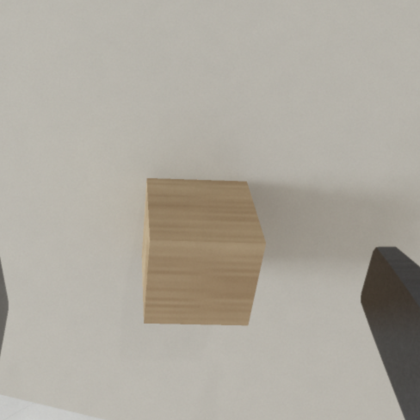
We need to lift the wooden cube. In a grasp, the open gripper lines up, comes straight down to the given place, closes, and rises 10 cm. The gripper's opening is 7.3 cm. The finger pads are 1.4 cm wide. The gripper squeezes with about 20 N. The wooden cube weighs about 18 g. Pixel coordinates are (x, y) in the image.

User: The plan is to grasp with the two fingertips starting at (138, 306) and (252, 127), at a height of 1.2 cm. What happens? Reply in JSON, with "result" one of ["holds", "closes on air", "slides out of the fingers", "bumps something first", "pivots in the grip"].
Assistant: {"result": "holds"}
